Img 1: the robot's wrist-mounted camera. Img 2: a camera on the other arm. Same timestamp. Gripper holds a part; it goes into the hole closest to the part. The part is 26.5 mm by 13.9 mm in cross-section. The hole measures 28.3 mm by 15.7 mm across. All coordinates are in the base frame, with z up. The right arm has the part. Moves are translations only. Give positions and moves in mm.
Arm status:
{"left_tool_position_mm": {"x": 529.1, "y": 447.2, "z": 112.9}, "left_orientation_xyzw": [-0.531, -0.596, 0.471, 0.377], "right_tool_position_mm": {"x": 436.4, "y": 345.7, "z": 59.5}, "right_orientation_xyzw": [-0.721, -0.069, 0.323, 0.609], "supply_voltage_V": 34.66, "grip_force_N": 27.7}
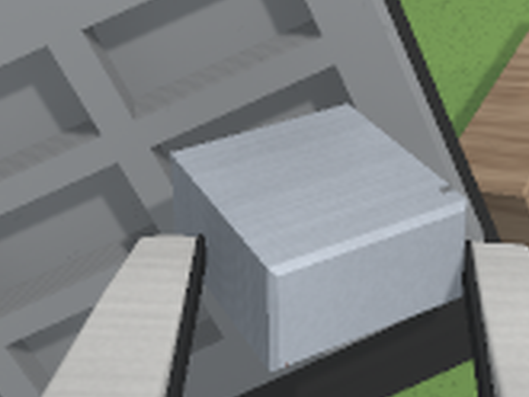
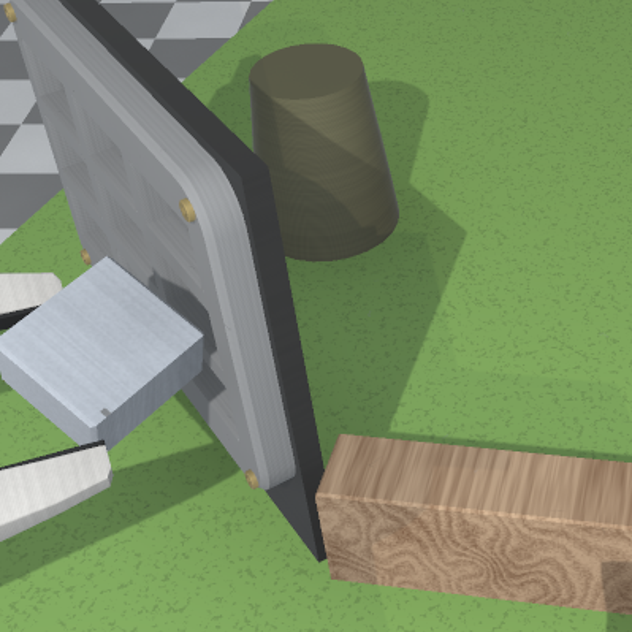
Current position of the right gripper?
{"x": 436.4, "y": 345.7, "z": 59.5}
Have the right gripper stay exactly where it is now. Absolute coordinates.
{"x": 436.4, "y": 345.7, "z": 59.5}
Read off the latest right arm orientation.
[-0.721, -0.069, 0.323, 0.609]
